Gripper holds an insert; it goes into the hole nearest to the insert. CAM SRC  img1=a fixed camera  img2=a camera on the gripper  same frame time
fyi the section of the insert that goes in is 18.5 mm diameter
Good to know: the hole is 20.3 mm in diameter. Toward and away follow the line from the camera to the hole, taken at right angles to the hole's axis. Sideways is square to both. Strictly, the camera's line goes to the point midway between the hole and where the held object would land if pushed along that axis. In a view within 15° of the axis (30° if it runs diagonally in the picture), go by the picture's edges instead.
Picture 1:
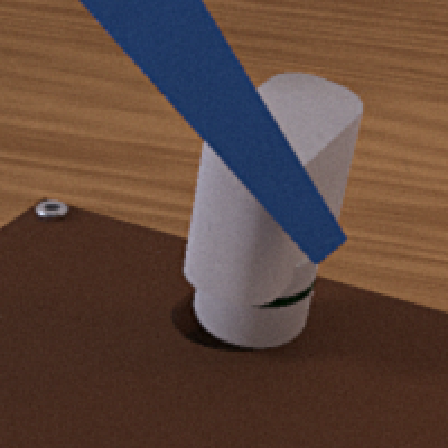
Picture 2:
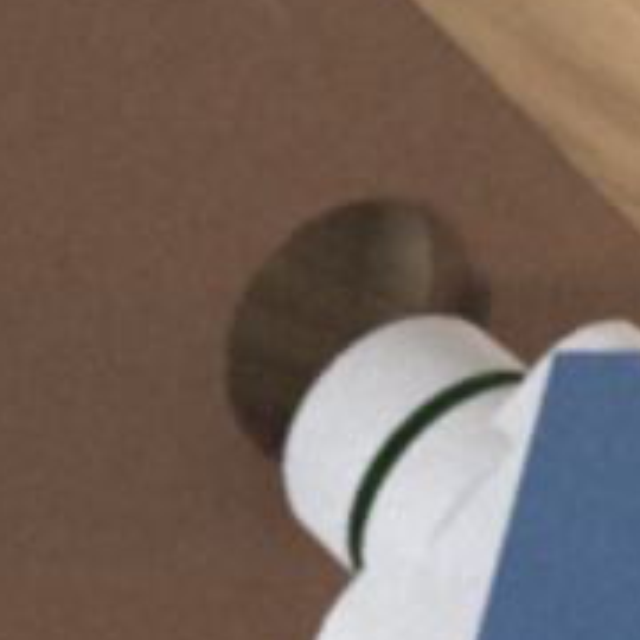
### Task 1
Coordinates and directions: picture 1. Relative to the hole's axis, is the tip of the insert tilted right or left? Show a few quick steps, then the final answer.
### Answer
Tip at (249, 314)
30 mm back along its center line: (279, 158)
If it were straight, that would be at (255, 147)
The difference has a component of 24.4 px right
At about 6.55 px/mm, that's 24.4 / 6.55 = 3.7 mm
Its tail end leans asin(3.7 / 30) = 7° that way, so its tip points left
Answer: left
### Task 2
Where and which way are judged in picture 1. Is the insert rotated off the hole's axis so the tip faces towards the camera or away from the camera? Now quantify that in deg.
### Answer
away, 5°
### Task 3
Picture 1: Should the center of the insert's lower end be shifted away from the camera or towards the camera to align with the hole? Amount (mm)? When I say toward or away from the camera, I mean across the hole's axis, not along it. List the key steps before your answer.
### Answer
Picture 1: tip at (249, 314), hole at (236, 316)
Picture 2: tip at (390, 424), hole at (361, 336)
Let g be the gap along the axis, d the offset away from picture 1's camera, and s the offset to the right in picture 1
s ≈ 2.1 mm
In picture 1 it looks 0.4 mm out along the axis: 0.85 g + 0.52 d = 0.4
In picture 2 it looks 3.6 mm across the axis (down is positive): -0.9 d - 0.45 s = 3.6
Solving: g = 3.6 mm, d = -5.0 mm
Answer: away, 5.0 mm
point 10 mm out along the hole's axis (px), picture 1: (238, 264)
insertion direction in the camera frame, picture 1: [-0.08, 0.84, 0.54]
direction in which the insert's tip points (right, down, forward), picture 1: [-0.21, 0.77, 0.60]
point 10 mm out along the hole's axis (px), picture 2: (433, 394)
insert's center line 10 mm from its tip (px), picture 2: (473, 498)
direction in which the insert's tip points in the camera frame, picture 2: [-0.63, -0.48, 0.61]
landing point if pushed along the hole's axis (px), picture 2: (365, 403)
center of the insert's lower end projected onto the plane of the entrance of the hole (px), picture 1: (248, 333)
